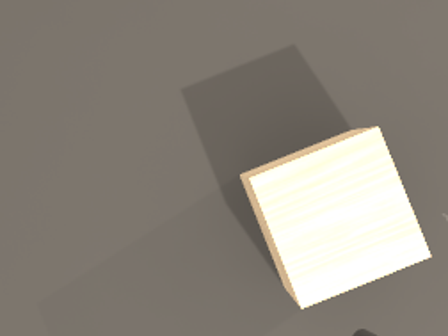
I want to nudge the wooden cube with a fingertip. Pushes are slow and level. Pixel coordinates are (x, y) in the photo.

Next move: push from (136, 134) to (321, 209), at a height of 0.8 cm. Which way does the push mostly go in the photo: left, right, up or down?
right

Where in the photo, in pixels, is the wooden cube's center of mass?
(328, 212)

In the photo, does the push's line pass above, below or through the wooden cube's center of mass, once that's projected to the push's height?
Through it

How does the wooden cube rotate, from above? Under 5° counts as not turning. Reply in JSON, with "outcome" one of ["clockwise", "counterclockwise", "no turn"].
{"outcome": "no turn"}
